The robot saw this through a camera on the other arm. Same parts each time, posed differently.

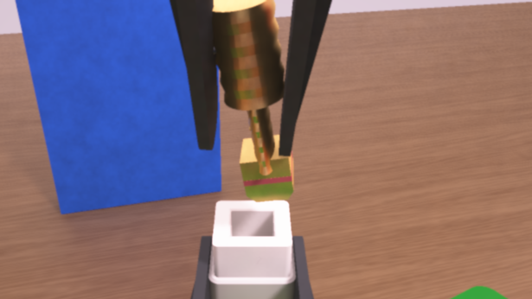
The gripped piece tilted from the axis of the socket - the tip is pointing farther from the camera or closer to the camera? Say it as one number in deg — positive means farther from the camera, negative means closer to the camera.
1

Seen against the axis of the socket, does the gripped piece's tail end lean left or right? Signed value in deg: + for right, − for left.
-10

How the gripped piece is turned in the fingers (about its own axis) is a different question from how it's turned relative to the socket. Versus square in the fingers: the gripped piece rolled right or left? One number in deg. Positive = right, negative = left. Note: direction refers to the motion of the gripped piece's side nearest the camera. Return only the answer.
0

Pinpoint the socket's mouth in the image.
(252, 222)

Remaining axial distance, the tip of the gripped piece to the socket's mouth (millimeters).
11.0 mm

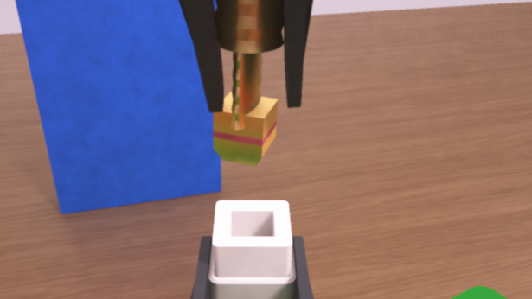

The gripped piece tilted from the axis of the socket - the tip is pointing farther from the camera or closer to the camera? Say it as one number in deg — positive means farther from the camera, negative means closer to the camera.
-2

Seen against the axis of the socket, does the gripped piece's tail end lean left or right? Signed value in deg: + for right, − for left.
2

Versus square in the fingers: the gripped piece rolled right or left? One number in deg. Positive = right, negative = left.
-17

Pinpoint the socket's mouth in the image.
(252, 222)

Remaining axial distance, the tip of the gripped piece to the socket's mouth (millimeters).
22.8 mm

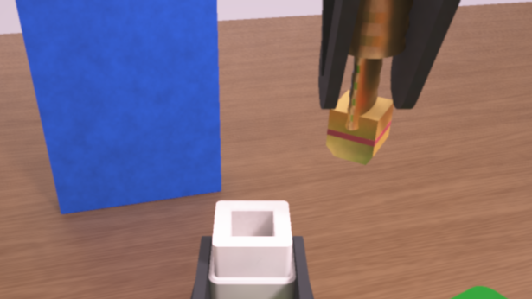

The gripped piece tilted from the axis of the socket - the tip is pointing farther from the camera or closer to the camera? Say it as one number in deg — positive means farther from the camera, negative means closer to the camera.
2

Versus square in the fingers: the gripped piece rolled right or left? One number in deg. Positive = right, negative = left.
-29

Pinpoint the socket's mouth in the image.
(252, 222)

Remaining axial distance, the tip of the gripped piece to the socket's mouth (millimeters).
21.3 mm

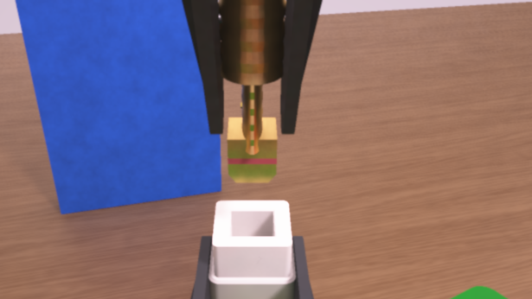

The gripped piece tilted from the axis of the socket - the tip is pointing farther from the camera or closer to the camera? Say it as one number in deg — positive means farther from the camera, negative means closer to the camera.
0

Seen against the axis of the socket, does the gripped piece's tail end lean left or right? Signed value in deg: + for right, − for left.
0

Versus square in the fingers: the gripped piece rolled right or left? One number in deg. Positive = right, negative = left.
0

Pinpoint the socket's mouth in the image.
(252, 222)

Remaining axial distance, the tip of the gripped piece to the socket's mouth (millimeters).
15.0 mm

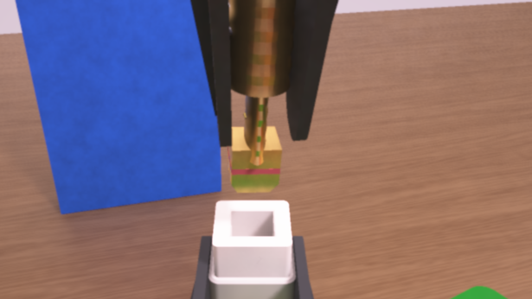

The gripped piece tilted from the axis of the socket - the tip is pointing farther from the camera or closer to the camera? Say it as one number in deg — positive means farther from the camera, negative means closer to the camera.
1

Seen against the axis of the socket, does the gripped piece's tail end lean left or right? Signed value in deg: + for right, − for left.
3

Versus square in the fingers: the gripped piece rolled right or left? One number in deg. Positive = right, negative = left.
0

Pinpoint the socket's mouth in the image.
(252, 222)

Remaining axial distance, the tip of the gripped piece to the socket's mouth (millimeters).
13.2 mm

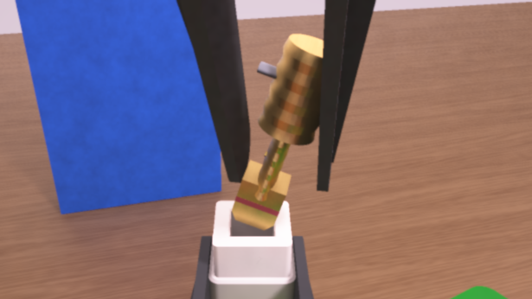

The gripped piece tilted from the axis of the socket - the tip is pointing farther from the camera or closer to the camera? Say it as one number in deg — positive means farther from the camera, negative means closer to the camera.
-2

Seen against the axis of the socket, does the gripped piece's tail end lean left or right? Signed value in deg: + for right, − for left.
18

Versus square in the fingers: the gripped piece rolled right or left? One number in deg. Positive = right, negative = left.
1

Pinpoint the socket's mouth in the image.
(252, 222)

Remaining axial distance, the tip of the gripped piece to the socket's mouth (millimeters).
1.7 mm

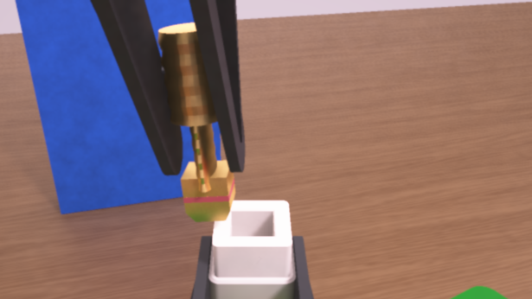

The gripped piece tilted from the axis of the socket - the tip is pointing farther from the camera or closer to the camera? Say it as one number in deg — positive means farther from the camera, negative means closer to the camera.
-9

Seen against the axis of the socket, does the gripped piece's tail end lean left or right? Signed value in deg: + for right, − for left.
-4

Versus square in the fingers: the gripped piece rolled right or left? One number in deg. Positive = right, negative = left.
0

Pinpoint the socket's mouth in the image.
(252, 222)

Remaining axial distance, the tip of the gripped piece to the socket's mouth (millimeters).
2.7 mm

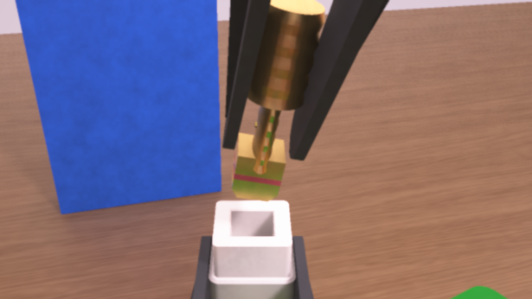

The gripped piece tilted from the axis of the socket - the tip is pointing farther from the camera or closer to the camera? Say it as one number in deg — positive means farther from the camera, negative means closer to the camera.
0

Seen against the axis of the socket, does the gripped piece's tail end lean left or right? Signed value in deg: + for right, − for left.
10

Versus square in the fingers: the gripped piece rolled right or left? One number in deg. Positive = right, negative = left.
0

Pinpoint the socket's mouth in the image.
(252, 222)

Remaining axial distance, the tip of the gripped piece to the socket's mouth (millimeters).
10.0 mm
